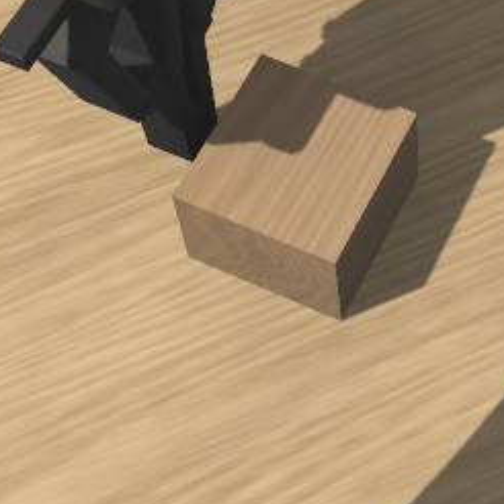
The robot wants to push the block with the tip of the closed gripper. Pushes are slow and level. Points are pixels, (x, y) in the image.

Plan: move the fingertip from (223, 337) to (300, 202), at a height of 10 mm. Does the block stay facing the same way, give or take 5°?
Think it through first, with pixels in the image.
In the image, it goes mostly up.
The center of mass is at (300, 186). Projected to the push's height, it's at (302, 199).
The push's line passes through the center of mass.
Pushing up, through the center of mass, slides it with almost no turn.
Answer: Yes
